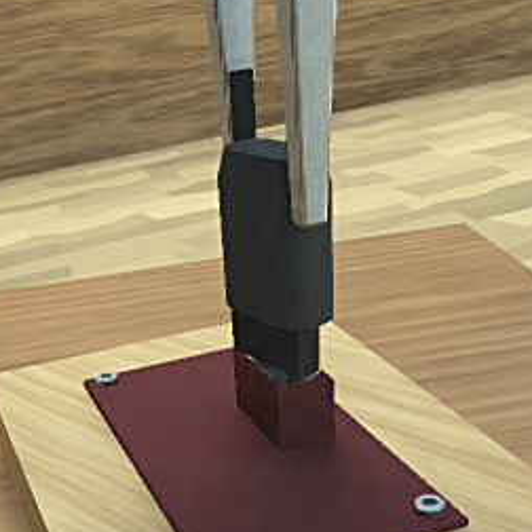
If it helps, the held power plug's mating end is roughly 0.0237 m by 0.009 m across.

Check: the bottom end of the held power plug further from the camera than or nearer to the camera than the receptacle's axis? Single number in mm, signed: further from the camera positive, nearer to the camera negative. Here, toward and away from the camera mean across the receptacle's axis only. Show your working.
Tip at (280, 358), receptacle at (281, 362)
Gap along the axis ≈ 2.1 mm
Pushed straight in, it lands at (281, 367)
Its miss has a component of 4.9 px nearer to the camera
Scale that way ≈ 1.76 px/mm
Offset = 4.9 / 1.76 = 2.8 mm
Answer: -2.8

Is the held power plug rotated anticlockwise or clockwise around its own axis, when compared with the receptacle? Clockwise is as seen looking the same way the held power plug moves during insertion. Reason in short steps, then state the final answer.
Across its tip, its midline runs from (265, 364) to (296, 352)
Matched to the receptacle, that would run from (262, 362) to (299, 354)
So it's rolled about 16° anticlockwise
Answer: anticlockwise
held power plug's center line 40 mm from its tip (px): (272, 177)
